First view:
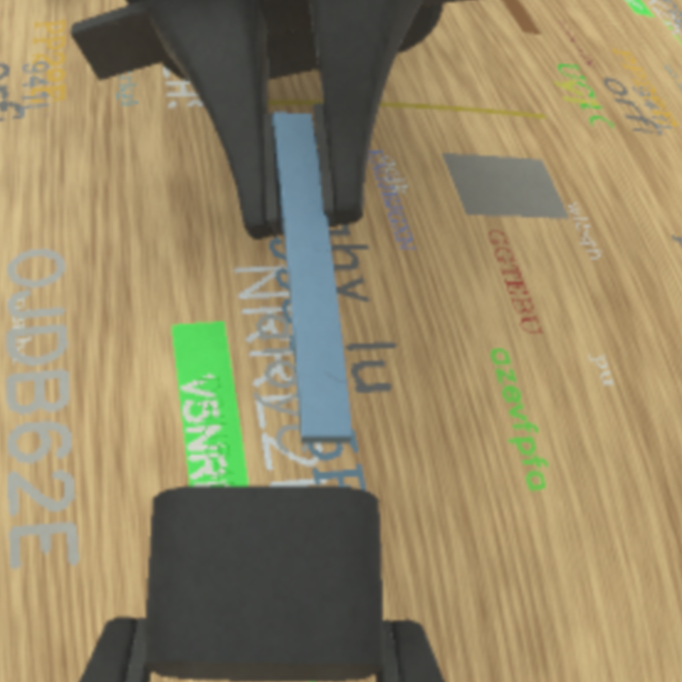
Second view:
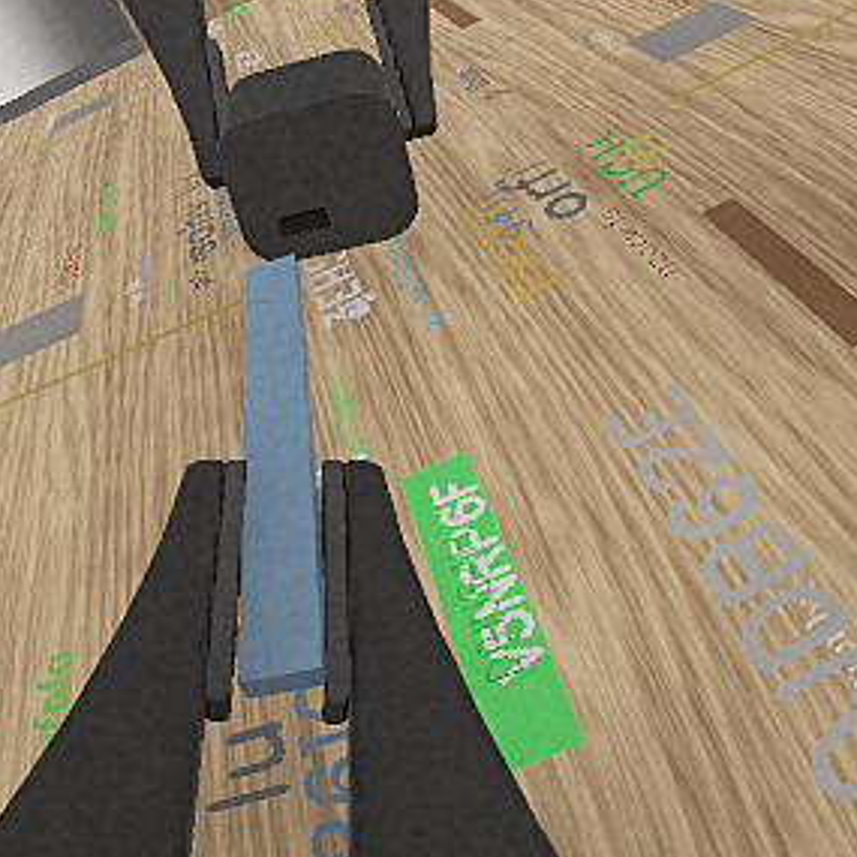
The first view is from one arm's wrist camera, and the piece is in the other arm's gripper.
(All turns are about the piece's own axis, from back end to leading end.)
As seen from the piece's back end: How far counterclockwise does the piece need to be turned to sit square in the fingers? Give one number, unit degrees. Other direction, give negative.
-19
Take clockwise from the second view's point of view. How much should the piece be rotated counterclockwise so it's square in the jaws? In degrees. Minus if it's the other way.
-19
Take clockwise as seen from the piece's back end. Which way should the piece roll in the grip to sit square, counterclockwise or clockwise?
clockwise
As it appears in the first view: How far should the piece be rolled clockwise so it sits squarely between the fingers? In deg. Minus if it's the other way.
-19
